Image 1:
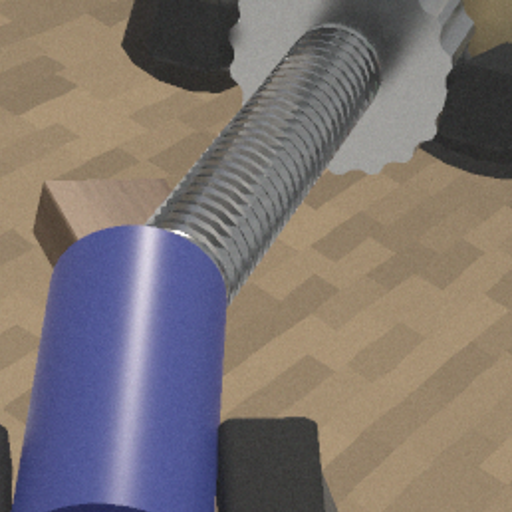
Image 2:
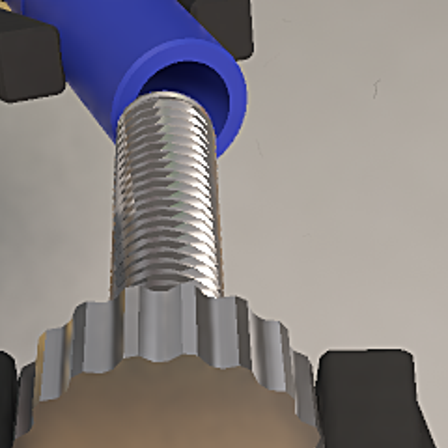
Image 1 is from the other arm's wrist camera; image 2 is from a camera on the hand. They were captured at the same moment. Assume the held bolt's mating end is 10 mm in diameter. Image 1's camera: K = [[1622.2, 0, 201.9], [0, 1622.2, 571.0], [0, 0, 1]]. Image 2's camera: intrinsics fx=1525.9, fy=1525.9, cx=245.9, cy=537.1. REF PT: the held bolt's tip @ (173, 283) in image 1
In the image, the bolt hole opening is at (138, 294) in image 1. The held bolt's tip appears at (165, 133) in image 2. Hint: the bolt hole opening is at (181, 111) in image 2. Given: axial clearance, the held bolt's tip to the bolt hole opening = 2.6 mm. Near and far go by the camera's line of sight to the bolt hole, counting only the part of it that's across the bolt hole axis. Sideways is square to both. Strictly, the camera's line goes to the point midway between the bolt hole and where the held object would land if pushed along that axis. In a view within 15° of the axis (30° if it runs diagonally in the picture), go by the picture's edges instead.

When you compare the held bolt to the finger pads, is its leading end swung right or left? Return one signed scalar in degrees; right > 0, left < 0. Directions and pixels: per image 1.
0

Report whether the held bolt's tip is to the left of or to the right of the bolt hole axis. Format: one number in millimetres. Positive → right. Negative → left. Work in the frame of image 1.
3

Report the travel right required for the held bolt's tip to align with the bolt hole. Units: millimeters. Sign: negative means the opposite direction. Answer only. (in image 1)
-3

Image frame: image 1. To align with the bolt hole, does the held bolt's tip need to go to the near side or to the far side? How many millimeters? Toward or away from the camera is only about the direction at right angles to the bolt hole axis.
Near side, 1 mm

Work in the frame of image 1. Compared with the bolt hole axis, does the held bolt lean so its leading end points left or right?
Left

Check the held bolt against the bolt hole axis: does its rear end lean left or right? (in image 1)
Right

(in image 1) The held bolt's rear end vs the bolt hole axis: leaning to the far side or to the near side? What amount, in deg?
Far side, 4 degrees

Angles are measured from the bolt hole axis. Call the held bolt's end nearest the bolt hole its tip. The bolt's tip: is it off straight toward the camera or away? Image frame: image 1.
Toward, by 4°.
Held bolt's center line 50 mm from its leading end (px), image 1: (362, 35)
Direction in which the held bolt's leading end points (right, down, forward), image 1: [-0.38, 0.64, -0.67]
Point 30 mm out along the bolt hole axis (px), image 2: (305, 252)
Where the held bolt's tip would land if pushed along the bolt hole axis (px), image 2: (156, 122)
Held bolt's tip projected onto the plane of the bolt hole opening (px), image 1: (171, 303)

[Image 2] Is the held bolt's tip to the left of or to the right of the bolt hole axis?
Left

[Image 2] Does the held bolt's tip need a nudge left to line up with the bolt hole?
No
